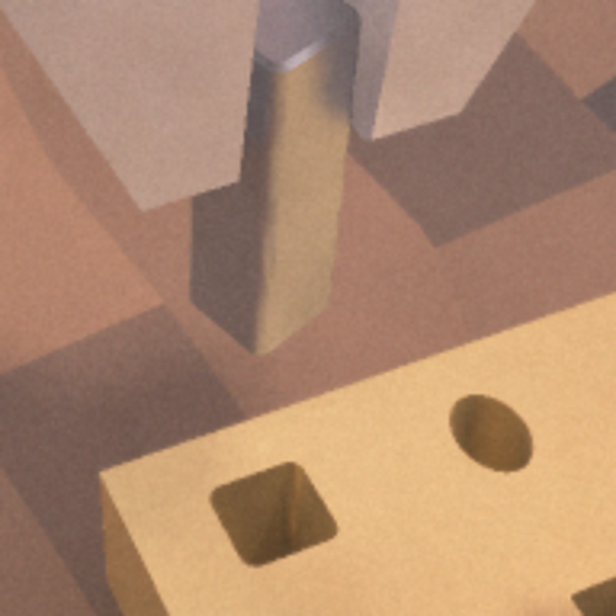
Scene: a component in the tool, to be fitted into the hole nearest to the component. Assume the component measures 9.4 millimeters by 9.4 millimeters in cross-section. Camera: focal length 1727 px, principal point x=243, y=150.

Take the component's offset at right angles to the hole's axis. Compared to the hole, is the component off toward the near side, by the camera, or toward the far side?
Toward the far side, 5 mm.
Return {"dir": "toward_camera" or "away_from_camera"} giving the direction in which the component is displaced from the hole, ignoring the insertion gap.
{"dir": "away_from_camera"}
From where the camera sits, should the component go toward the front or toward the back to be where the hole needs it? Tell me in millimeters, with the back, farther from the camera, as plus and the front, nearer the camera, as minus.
-5 mm
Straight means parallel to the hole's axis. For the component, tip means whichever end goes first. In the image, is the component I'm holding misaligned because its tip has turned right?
No
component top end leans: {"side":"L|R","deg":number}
{"side":"R","deg":2}
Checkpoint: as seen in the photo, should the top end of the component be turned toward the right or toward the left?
left
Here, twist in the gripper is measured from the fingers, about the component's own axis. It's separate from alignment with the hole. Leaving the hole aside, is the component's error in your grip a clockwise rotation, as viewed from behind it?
No
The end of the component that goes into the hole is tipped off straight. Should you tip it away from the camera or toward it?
toward
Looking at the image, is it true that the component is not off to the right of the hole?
Yes
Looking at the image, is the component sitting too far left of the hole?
Yes
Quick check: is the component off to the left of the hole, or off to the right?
It's off to the left.
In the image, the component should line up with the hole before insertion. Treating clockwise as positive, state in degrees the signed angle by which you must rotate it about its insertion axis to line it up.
+20°
